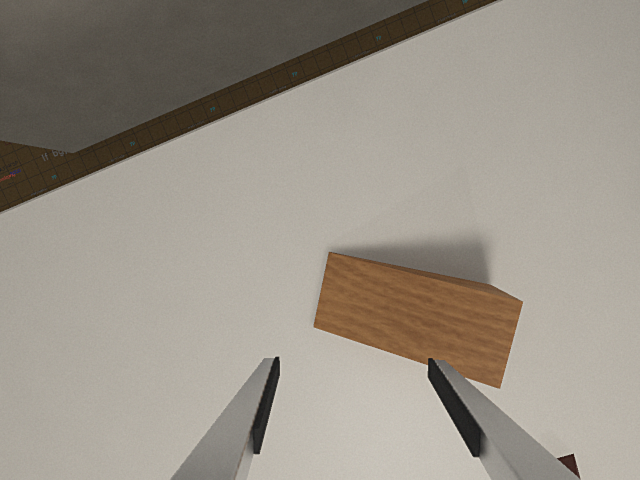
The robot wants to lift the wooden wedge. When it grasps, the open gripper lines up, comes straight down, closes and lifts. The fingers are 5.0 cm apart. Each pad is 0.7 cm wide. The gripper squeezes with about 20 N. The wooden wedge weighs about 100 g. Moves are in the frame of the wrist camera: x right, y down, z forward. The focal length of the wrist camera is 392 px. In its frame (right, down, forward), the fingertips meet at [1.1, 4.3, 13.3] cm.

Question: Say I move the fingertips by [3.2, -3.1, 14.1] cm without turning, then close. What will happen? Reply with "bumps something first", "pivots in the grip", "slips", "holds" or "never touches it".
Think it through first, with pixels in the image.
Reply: Open fingertips: [346, 256] and [418, 256]
Their height above the table: 1.0 cm
Way in: clear.
The fingers overlap it by 0.4 cm from their tips.
They meet a corner or a slope.
That's too steep for friction to hold.
Answer: slips
